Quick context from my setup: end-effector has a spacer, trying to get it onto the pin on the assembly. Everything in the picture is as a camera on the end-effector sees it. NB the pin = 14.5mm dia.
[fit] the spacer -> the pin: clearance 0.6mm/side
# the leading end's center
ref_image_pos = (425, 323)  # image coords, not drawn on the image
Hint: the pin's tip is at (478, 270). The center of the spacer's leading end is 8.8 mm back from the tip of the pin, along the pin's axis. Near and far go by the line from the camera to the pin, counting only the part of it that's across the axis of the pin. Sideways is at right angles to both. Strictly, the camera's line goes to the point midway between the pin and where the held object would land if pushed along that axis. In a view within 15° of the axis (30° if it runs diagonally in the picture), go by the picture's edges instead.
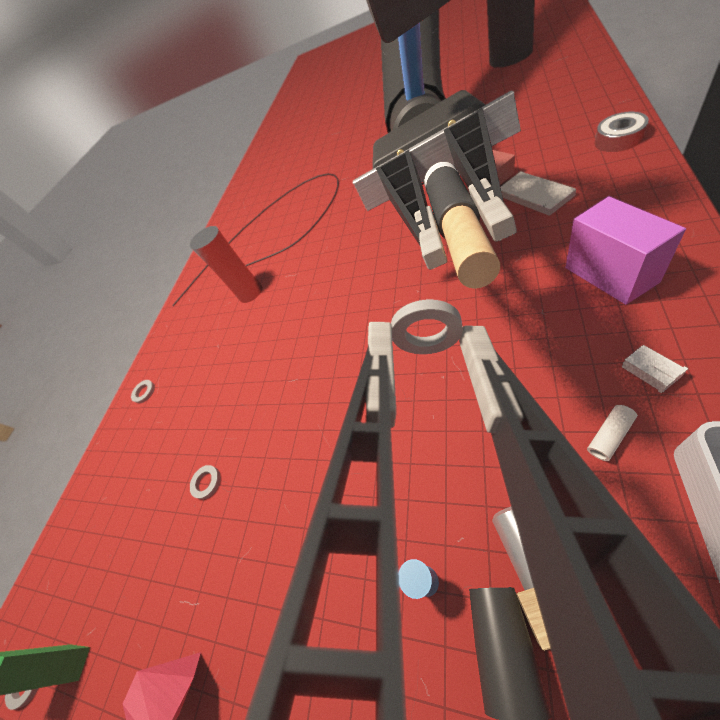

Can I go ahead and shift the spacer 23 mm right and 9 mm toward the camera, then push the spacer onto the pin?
No. Tilt the spacer's tail end 4 degrees right and 11 degrees toward the camera, pivoting on its leading end. Then make that move, and push it straight on.
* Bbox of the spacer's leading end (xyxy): [390, 299, 460, 344]
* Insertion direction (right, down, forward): [0.05, -0.69, 0.72]
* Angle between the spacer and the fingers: 16 degrees
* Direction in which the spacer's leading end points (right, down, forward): [0.05, -0.82, 0.58]
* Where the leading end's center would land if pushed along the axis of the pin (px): (423, 310)
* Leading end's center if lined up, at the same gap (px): (484, 283)
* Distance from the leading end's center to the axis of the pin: 25 mm
